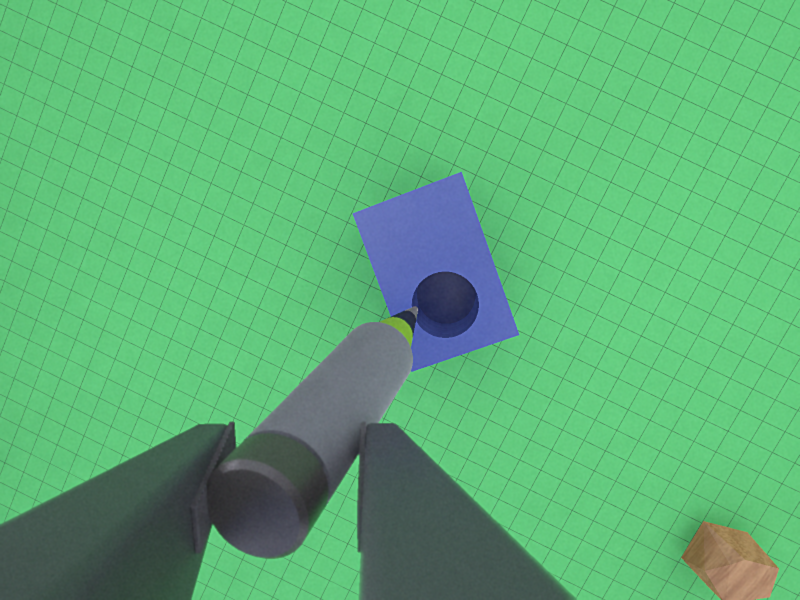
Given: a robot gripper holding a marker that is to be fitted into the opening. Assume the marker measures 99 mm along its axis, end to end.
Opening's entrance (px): [445, 304]
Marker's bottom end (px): [415, 309]
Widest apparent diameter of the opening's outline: 67 px
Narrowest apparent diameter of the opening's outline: 66 px
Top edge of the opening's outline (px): [445, 271]
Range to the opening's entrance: 19.1 cm
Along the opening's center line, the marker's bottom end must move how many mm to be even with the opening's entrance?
Hard to tell from nearly end-on: roughly 0 to 17 mm. A look from the side would settle it.
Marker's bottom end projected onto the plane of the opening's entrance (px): [416, 305]
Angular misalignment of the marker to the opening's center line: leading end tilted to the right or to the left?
Right
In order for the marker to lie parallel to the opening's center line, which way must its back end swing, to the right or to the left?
Right
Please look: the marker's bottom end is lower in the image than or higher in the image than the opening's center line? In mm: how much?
Lower, 0.4 mm
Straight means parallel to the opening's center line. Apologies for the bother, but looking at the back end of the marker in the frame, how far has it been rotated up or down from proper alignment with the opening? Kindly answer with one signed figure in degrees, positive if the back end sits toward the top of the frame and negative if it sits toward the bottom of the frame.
-10.6°
